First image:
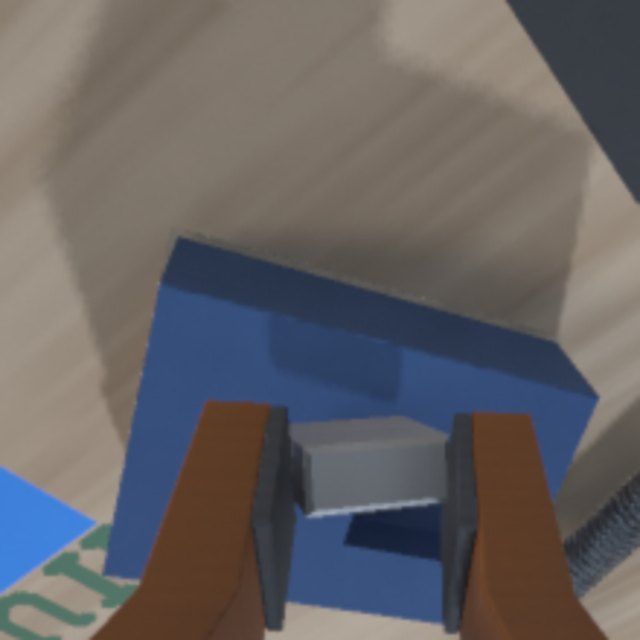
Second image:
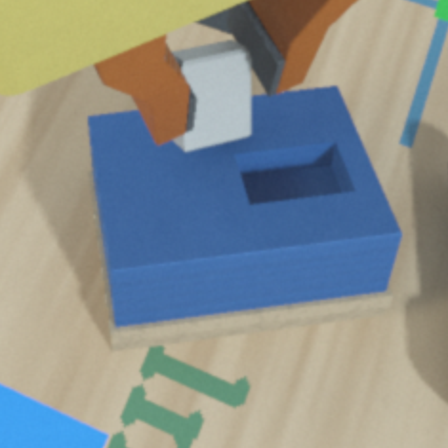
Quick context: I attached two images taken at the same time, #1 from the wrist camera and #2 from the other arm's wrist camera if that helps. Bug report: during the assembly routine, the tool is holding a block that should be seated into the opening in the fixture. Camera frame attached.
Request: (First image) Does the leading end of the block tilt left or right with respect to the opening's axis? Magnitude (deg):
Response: Left, 12°
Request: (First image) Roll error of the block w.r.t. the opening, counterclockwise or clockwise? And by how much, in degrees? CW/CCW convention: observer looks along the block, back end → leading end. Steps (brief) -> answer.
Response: Across its leading end, its midline runs from (341, 425) to (343, 470)
Matched to the opening, that would run from (347, 425) to (337, 470)
So it's rolled about 16° counterclockwise
Answer: Counterclockwise, 16°
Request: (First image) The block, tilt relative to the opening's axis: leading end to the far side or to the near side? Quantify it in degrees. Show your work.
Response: Leading end at (342, 448)
20 mm back along its center line: (374, 471)
If it were straight, that would be at (353, 523)
The difference has a component of 40.5 px to the near side
At about 6.75 px/mm, that's 40.5 / 6.75 = 6.0 mm
Its back end leans asin(6.0 / 20) = 17° that way, so its leading end points to the far side
Answer: Far side, 17°
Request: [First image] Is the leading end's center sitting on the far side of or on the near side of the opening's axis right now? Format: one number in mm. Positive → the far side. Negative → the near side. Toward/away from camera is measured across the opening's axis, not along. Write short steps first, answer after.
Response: The first image: leading end at (342, 448), opening at (432, 518)
The second image: leading end at (209, 138), opening at (293, 172)
Let g be the gap along the axis, d the offset away from the first image's camera, and s the offset to the right in the first image
s ≈ -11.0 mm
In the first image it looks -13.7 mm out along the axis: 0.57 g + 0.82 d + 0.06 s = -13.7
In the second image it looks 5.0 mm out along the axis: 0.64 g - 0.5 d + 0.58 s = 5.0
Solving: g = 3.5 mm, d = -18.3 mm
Answer: -18.3
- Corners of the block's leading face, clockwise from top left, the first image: (283, 429), (395, 421), (397, 465), (286, 476)
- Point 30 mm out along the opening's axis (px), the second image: (306, 85)
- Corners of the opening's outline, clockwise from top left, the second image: (234, 154), (335, 141), (355, 191), (249, 204)
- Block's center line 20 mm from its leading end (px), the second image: (208, 64)
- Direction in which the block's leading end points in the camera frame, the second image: [0.06, 0.92, 0.38]
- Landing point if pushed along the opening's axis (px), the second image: (209, 148)
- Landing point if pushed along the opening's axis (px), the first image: (340, 436)
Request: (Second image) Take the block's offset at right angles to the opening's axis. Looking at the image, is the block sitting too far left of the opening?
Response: Yes
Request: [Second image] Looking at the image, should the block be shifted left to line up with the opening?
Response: No
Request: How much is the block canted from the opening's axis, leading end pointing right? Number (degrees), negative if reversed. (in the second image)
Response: 4
